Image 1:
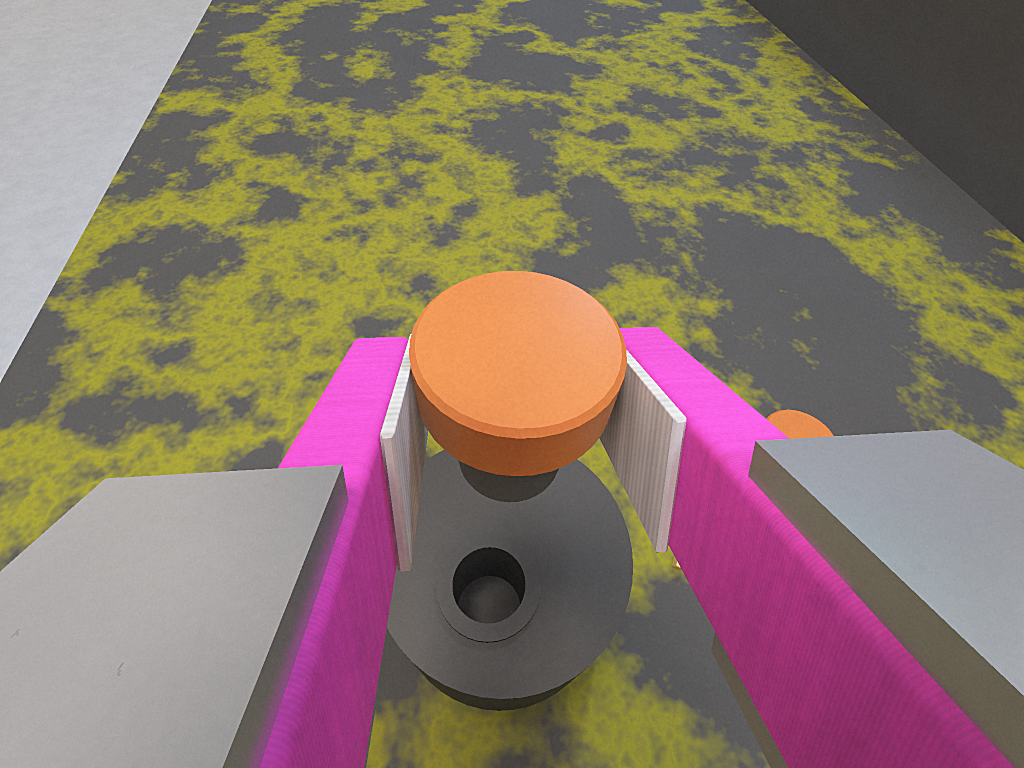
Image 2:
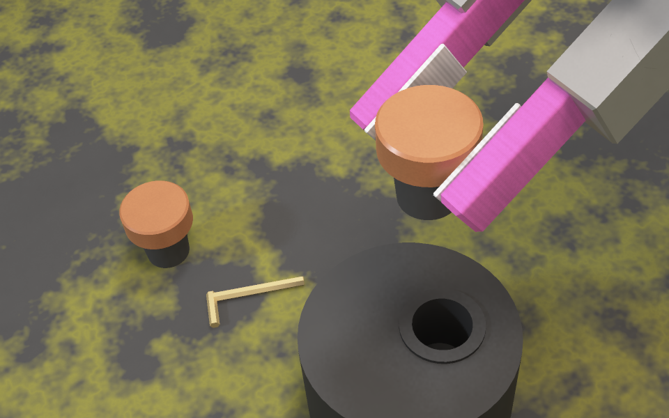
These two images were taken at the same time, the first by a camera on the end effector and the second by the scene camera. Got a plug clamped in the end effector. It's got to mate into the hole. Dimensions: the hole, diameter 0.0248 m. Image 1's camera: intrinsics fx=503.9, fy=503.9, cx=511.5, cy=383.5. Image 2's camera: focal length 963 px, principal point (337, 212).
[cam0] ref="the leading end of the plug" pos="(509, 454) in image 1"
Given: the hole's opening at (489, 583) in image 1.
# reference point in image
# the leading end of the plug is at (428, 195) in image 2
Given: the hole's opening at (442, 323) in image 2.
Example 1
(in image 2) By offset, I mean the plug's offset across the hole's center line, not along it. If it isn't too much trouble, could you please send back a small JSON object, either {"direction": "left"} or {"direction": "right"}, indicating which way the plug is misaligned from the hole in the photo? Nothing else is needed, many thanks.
{"direction": "left"}
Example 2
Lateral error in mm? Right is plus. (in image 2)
-7.0 mm
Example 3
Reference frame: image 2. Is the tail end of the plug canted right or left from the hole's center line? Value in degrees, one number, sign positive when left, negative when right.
0.5
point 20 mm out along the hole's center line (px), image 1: (488, 566)
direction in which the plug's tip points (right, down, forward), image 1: [-0.04, 0.59, 0.80]
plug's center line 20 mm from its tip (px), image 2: (428, 156)
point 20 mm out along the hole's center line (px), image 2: (443, 296)
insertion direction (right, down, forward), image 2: [0.06, 0.62, 0.78]
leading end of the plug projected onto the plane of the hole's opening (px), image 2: (425, 322)
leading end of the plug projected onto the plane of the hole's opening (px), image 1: (501, 567)
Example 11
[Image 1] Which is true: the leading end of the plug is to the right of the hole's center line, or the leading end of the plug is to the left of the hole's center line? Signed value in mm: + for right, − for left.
4.2
